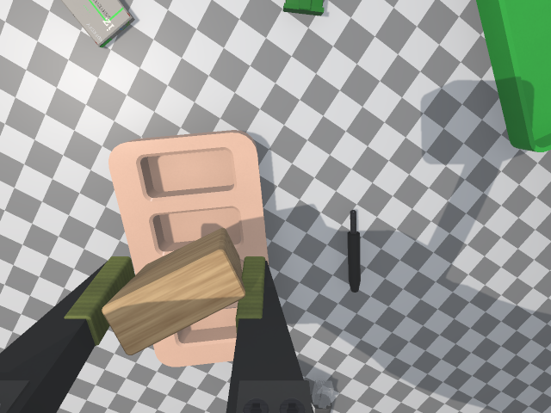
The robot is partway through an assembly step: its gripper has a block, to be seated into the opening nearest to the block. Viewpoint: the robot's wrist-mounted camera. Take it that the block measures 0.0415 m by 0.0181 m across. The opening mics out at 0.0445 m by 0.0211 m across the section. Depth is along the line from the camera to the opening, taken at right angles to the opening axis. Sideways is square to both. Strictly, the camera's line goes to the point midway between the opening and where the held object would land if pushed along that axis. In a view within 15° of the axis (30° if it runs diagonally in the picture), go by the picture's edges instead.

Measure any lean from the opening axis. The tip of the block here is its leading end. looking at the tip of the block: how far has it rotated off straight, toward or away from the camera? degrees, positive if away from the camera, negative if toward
+15°
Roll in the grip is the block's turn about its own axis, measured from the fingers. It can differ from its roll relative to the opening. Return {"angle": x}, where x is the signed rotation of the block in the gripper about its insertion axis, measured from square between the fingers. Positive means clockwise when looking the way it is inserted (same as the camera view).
{"angle": -25}
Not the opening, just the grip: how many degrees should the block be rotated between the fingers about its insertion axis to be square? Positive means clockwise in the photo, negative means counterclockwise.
25°
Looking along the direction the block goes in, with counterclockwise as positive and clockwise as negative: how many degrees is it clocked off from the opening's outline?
19°
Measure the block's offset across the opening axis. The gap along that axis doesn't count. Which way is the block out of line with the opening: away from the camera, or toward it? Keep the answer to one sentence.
It is out of line away from the camera.
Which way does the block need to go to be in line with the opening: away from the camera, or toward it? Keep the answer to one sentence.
It needs to go toward the camera.
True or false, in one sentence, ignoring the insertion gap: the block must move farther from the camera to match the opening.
False, it must not move farther from the camera.
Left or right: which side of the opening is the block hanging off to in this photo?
right
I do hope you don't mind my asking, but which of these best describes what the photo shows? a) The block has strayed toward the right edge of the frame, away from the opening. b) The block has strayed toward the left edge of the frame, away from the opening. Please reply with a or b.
a
